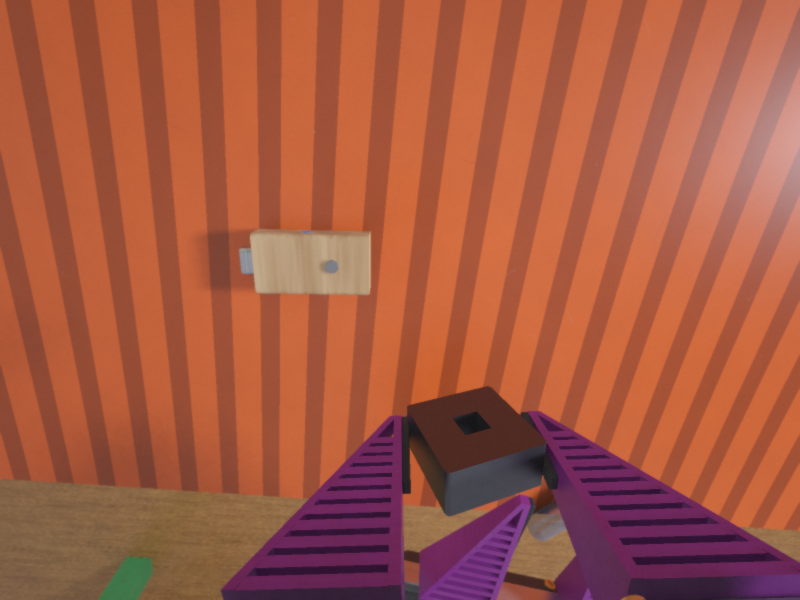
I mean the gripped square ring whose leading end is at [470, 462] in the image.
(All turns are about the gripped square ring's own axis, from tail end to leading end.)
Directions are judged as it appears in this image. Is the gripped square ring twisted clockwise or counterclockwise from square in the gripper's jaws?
Counterclockwise
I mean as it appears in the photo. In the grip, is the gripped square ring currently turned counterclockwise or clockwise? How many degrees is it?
19 degrees counterclockwise
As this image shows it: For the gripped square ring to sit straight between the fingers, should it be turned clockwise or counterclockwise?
Clockwise
